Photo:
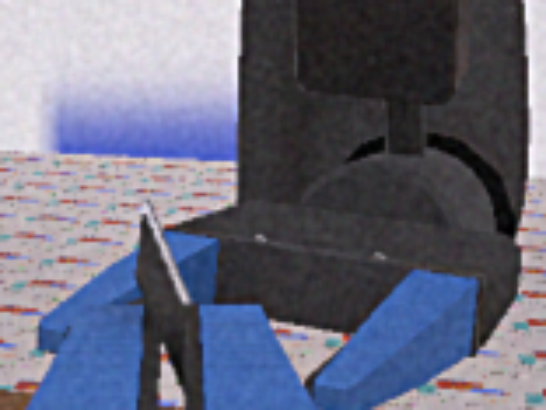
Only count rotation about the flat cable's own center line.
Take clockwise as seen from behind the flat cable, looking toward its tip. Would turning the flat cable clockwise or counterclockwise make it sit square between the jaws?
Clockwise

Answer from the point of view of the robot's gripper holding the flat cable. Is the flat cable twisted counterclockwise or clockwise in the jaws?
Counterclockwise

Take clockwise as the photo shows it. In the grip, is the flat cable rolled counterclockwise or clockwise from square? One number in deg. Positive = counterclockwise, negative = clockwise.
21.4

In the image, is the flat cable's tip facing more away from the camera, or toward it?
Away
